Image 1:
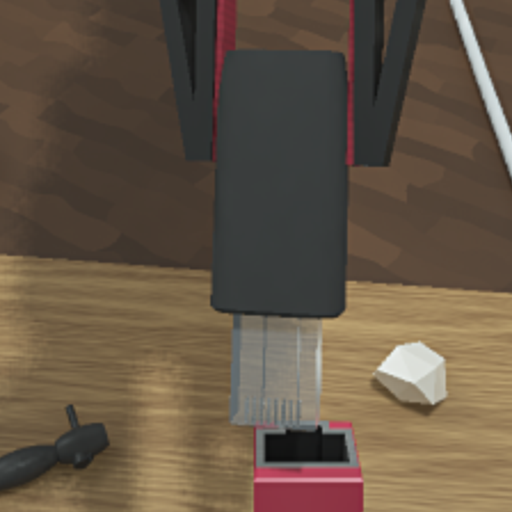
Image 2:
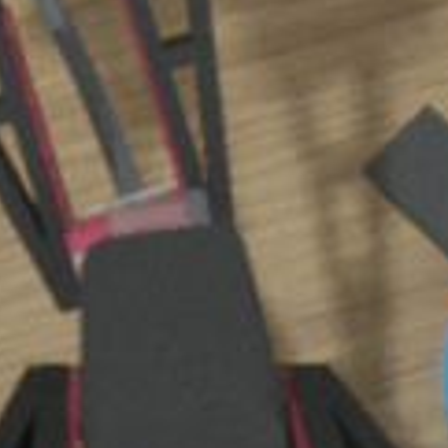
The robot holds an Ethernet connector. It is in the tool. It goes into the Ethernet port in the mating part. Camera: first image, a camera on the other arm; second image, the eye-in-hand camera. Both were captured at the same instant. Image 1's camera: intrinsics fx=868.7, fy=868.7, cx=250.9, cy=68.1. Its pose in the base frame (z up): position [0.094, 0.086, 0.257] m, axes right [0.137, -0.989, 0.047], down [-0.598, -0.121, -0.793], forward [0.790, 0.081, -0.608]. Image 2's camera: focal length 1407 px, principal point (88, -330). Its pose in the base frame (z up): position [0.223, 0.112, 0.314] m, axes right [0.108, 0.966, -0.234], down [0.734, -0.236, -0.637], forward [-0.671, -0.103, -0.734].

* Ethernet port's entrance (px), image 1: (305, 447)
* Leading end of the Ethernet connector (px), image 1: (275, 422)
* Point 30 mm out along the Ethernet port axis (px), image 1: (307, 252)
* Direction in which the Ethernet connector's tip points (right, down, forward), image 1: [-0.03, 0.99, -0.11]
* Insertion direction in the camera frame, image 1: [0.00, 0.99, 0.16]
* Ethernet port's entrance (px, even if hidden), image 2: (140, 277)
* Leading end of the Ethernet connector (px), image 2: (159, 221)
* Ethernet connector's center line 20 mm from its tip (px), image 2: (168, 299)
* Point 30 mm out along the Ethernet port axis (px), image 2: (135, 327)
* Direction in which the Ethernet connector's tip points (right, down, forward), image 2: [0.00, -0.02, 1.00]
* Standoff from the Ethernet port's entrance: 8 mm
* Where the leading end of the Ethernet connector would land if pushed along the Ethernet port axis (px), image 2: (159, 213)
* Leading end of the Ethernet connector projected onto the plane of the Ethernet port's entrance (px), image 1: (275, 475)
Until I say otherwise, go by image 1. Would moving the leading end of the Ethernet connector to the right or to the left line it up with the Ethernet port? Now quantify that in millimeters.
4 mm right
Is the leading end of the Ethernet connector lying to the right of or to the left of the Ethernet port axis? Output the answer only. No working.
Left
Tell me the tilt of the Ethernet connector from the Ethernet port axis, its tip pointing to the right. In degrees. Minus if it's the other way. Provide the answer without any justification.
-1.1
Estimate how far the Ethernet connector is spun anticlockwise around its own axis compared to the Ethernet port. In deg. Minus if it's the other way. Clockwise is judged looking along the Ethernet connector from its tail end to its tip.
-10.3
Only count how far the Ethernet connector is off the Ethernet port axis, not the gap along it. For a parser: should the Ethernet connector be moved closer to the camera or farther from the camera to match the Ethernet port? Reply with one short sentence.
It should be moved farther from the camera.
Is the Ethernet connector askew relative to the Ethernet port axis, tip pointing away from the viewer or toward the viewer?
Toward
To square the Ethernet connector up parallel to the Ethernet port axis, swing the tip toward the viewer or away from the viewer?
Away
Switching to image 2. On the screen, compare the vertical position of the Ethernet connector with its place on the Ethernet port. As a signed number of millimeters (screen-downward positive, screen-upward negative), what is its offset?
-8 mm
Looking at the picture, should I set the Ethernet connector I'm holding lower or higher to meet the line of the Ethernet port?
lower
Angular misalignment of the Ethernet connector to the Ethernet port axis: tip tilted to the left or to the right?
Left
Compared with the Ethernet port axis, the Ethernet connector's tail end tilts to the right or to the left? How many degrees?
2.9 deg right
